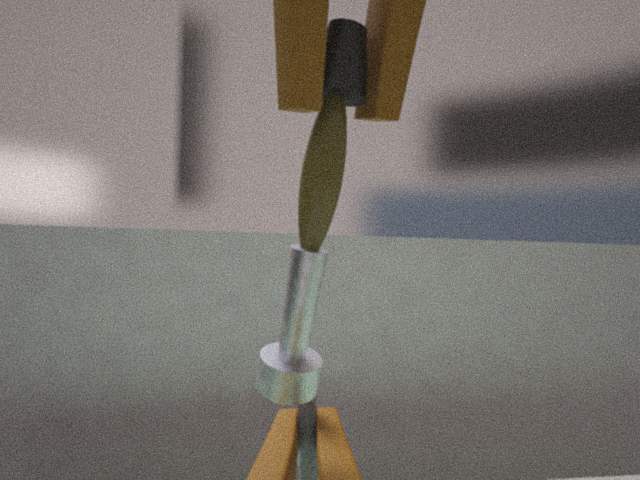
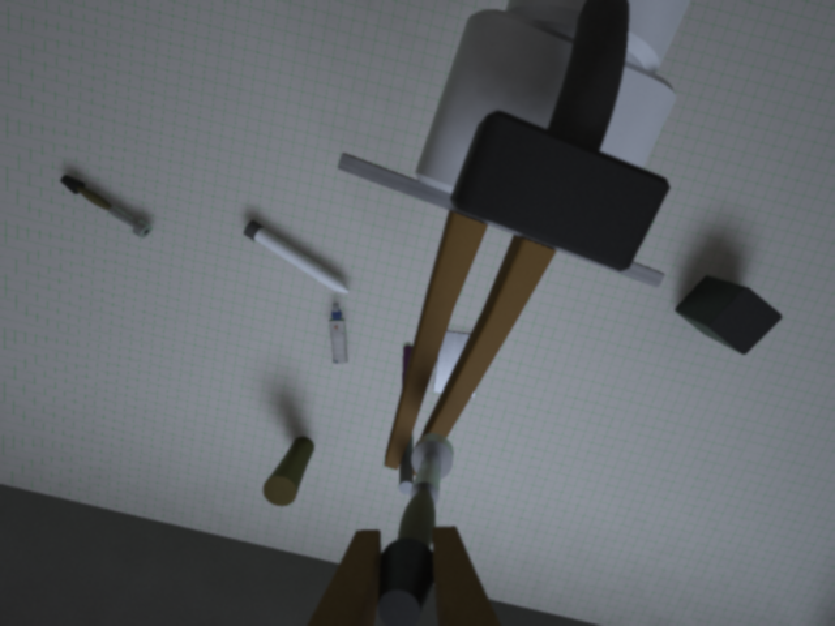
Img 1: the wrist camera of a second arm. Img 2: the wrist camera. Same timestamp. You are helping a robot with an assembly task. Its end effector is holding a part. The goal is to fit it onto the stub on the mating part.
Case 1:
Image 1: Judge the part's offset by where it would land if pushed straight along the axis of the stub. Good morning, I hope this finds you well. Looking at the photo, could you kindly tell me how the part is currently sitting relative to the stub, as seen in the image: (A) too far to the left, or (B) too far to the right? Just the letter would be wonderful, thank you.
A
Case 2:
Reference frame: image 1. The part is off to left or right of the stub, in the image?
Left
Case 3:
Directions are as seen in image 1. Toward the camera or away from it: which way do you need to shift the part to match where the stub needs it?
Away
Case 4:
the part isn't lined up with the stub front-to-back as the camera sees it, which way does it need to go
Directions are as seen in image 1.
back, away from the camera
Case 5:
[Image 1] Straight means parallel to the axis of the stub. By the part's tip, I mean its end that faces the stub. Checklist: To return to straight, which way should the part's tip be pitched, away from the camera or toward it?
The tip should be pitched 9° toward the camera.
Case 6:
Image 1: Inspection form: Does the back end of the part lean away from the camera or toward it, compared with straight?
The back end leans 9° toward the camera.
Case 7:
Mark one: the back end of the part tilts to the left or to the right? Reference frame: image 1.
right
